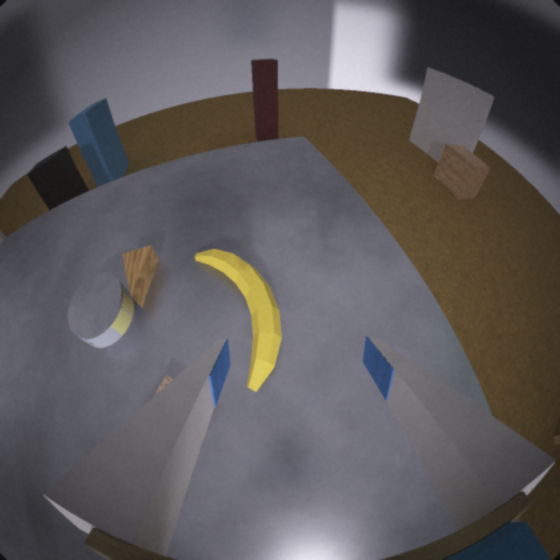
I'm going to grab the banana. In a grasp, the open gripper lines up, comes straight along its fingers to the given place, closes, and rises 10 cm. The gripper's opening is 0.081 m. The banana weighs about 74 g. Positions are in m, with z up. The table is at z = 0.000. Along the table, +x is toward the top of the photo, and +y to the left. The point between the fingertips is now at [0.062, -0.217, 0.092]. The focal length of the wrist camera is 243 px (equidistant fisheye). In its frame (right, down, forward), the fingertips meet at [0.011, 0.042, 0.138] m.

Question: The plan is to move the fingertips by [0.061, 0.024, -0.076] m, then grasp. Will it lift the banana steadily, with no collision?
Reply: Yes.

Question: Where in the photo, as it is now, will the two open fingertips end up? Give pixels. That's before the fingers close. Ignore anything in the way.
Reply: [225, 315] and [308, 314]

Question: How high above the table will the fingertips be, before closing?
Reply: 0.016 m
